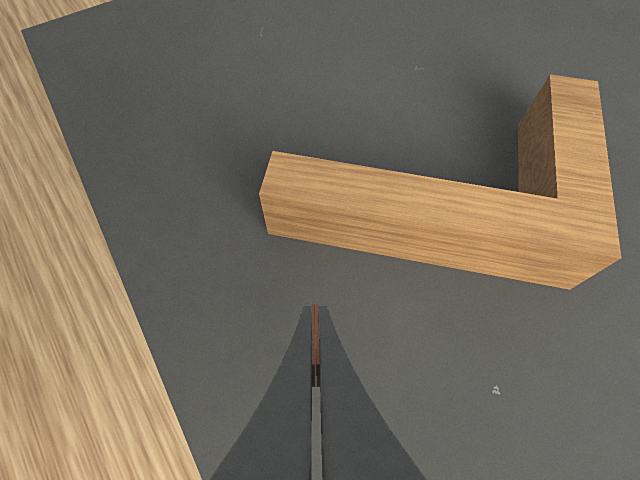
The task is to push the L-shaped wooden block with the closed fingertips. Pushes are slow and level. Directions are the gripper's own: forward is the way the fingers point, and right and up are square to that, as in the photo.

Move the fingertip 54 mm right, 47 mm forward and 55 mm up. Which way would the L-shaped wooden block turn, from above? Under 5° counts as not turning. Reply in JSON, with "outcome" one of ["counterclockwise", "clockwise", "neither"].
{"outcome": "clockwise"}

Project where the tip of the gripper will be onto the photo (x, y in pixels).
[443, 142]
